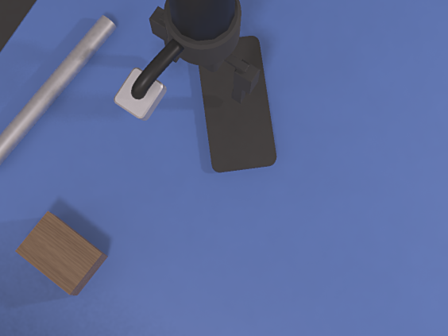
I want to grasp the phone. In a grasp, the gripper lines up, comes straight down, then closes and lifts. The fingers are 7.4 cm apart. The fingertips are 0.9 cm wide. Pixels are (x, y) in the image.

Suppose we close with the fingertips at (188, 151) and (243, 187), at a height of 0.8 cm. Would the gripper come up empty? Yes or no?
Yes
